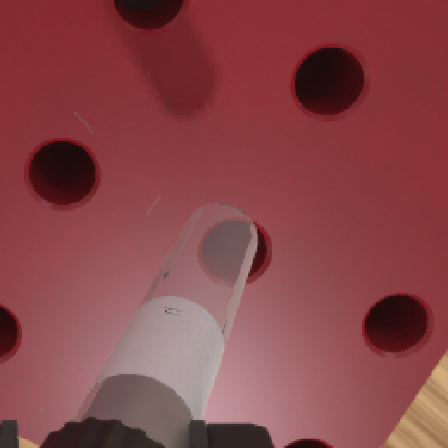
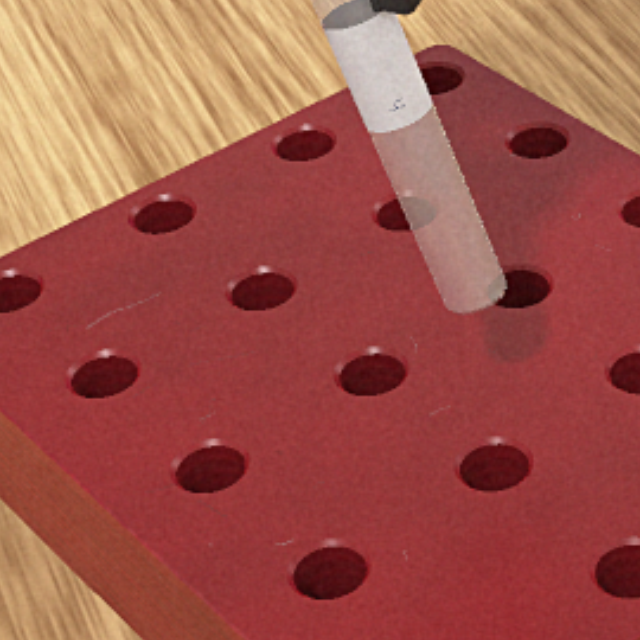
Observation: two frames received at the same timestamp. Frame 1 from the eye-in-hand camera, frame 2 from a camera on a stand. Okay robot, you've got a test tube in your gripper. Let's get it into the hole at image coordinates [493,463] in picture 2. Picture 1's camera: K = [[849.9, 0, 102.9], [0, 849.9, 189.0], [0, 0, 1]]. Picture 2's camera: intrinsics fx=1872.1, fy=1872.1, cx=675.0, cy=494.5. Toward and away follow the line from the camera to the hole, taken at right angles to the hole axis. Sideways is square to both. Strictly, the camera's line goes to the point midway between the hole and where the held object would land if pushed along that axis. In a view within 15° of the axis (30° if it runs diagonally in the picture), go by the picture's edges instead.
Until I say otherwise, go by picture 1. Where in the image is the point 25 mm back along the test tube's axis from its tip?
[195, 294]

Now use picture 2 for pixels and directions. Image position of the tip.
[477, 297]

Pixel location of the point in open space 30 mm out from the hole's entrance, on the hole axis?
[477, 345]

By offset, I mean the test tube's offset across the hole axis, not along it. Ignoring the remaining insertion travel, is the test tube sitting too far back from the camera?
Yes.

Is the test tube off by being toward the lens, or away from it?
Away from the lens, 16.4 mm.

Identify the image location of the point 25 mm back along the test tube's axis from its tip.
[429, 185]

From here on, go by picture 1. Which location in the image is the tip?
[221, 235]

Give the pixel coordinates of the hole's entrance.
[235, 252]

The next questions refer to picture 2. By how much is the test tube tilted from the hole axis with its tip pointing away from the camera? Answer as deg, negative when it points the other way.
-9

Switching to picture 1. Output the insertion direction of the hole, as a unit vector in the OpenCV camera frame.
[0.00, -0.31, 0.95]

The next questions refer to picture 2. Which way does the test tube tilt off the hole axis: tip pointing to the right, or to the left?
Right

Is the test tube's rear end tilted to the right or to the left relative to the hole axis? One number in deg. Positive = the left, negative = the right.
+14

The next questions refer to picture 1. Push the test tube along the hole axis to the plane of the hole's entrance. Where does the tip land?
[203, 185]

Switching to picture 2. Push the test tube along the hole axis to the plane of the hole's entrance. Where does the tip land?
[492, 408]

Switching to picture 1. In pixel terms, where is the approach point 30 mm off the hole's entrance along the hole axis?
[260, 317]

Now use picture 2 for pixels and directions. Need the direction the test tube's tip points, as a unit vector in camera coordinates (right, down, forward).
[0.29, 0.75, 0.59]
